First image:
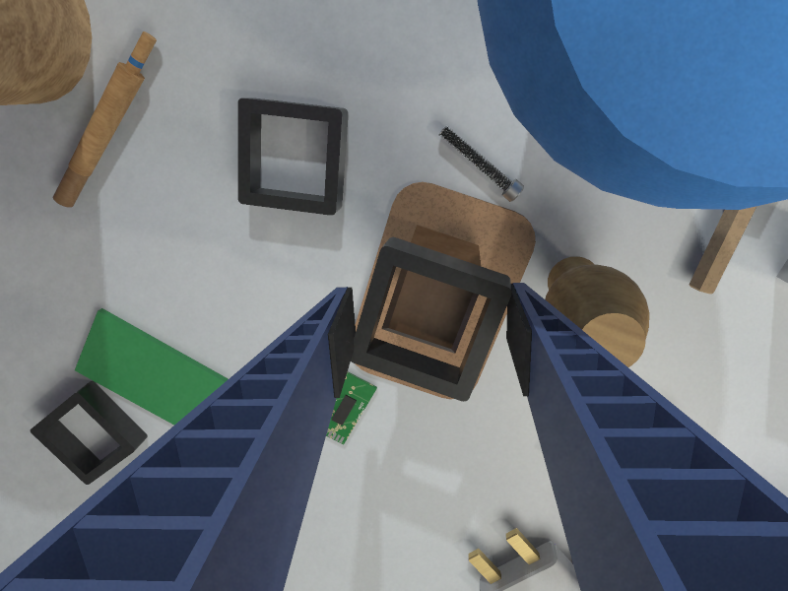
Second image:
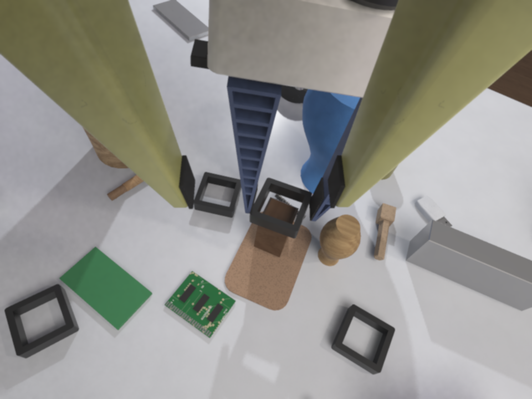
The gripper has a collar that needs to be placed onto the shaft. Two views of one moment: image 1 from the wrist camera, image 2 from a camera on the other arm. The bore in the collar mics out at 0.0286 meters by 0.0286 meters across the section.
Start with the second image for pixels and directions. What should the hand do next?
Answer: Swing the collar's tail end 3 degrees to the right, pivoting on its leading end. Then push it straight on.
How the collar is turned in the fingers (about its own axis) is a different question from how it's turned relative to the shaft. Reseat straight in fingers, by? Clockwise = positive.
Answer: -19°
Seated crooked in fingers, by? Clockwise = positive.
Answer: +19°
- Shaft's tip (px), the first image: (430, 309)
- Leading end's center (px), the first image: (430, 312)
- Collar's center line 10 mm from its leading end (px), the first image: (426, 324)
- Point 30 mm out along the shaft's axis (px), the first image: (424, 350)
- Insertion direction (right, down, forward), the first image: [0.12, -0.35, 0.93]
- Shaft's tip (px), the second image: (279, 213)
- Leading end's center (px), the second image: (280, 211)
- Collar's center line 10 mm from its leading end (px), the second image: (281, 204)
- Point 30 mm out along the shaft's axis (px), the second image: (285, 192)
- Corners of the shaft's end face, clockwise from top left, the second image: (272, 198), (296, 208), (287, 229), (262, 218)
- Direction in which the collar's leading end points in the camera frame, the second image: [-0.06, 0.56, 0.83]
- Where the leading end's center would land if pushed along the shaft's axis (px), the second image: (279, 213)
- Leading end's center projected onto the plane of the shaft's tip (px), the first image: (431, 309)
